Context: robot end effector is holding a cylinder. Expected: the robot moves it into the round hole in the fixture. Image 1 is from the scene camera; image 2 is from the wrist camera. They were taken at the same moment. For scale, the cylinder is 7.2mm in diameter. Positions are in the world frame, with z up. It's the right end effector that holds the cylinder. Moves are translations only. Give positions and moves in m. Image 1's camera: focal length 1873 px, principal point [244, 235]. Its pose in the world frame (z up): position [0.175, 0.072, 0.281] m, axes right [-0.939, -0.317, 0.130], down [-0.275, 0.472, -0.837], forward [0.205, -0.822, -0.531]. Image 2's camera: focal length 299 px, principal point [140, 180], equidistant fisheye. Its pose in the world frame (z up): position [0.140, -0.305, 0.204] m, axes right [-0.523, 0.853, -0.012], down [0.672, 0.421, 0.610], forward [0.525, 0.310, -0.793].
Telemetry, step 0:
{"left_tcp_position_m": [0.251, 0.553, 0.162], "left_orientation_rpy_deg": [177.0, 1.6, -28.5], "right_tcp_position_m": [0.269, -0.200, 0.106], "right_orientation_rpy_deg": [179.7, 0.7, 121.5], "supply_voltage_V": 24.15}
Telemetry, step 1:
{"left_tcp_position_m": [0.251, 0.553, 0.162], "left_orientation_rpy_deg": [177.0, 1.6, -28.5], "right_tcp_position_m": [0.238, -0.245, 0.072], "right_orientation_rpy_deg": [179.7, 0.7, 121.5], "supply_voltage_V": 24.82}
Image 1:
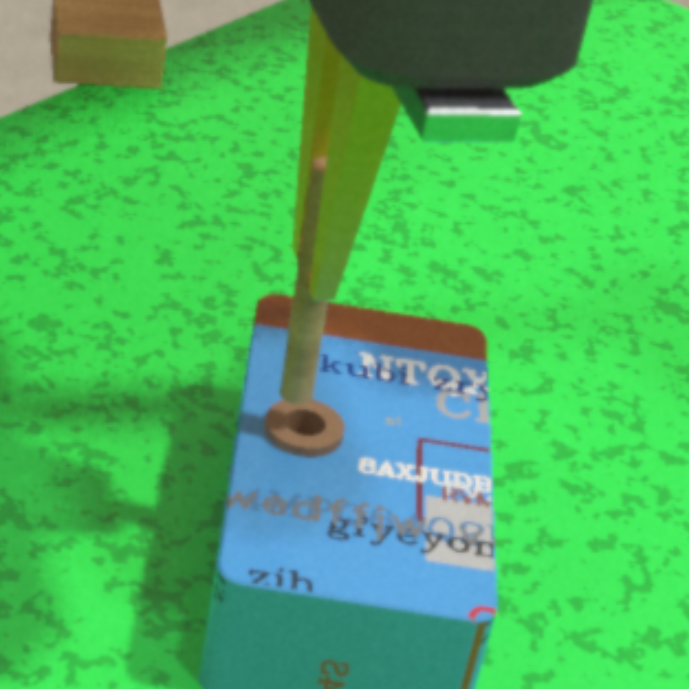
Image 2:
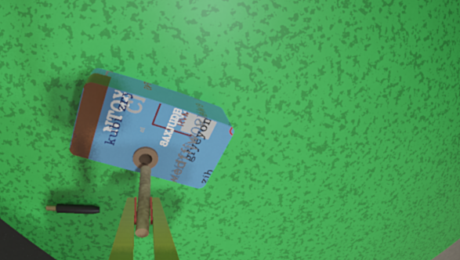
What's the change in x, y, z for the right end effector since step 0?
[-0.031, -0.045, -0.034]

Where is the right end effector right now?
[0.238, -0.245, 0.072]

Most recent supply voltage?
24.82 V

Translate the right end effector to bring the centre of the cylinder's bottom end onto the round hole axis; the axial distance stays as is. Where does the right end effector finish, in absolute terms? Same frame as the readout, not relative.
[0.235, -0.247, 0.072]
